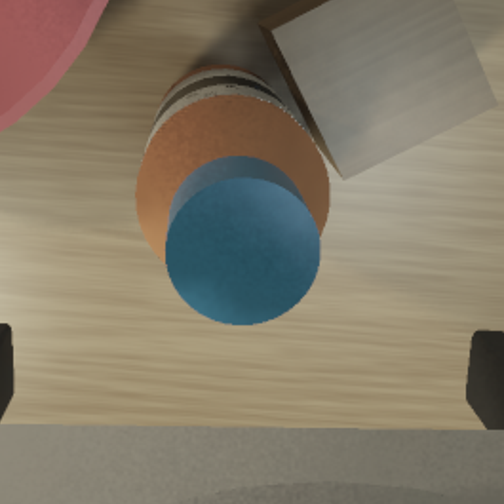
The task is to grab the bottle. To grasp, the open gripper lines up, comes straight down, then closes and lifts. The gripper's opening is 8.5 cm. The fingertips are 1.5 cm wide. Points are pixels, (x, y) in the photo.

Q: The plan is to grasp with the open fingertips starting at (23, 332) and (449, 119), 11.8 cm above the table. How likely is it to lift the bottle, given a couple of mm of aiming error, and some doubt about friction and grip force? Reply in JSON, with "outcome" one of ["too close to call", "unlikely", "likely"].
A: {"outcome": "too close to call"}
